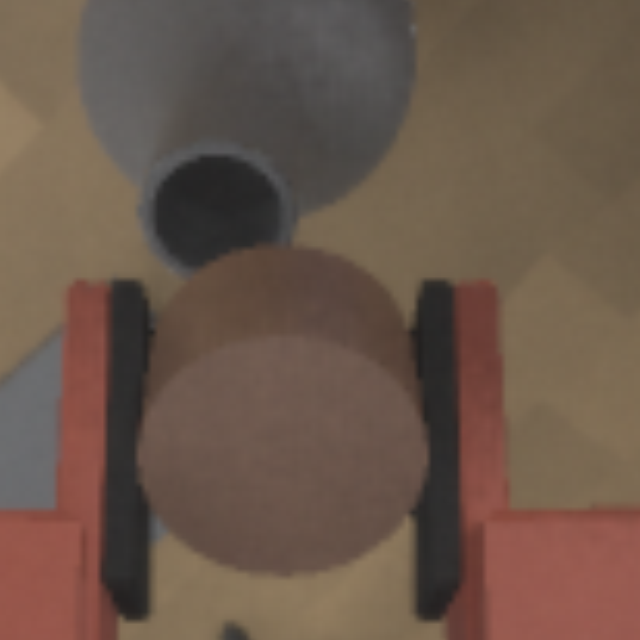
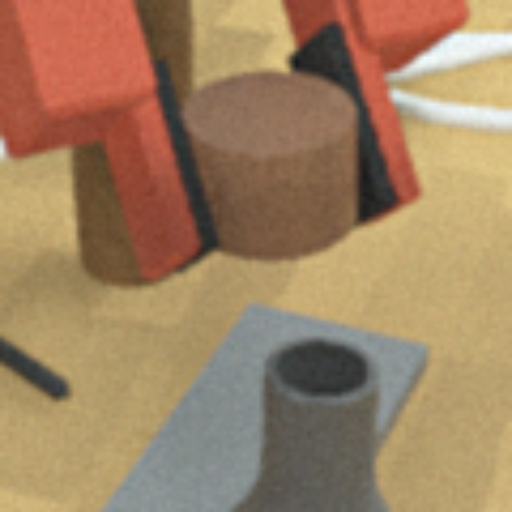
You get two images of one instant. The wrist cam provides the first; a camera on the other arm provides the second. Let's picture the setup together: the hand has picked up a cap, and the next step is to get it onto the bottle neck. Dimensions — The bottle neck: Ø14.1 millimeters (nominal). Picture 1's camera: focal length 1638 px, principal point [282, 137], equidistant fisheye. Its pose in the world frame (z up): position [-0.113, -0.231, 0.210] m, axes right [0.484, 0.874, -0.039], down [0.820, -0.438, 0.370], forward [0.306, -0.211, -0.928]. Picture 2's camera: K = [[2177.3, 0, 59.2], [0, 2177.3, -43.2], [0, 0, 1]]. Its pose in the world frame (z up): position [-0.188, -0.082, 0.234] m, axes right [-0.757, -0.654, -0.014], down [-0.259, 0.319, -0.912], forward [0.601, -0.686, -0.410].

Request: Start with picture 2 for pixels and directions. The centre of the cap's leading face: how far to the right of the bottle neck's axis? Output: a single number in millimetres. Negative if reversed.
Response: -6.8
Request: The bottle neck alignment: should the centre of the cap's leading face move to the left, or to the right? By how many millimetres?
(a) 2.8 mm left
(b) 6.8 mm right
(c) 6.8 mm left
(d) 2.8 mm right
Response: b
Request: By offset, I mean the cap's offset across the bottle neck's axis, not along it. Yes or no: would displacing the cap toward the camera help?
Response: No
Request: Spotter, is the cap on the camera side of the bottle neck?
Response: Yes
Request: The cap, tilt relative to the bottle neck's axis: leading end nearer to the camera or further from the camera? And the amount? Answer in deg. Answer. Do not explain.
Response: further, 1°
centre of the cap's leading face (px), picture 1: [281, 360]
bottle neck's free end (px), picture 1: [217, 215]
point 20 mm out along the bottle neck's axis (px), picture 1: [197, 323]
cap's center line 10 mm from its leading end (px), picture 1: [282, 430]
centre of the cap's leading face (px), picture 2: [270, 216]
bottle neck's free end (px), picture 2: [322, 369]
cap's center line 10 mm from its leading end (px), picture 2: [269, 142]
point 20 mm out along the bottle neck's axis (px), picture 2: [328, 227]
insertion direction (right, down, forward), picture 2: [0.01, 0.91, 0.41]
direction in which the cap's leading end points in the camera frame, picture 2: [0.06, 0.91, 0.41]
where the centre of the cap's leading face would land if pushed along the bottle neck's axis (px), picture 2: [266, 371]
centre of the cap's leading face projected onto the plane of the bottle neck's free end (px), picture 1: [291, 238]
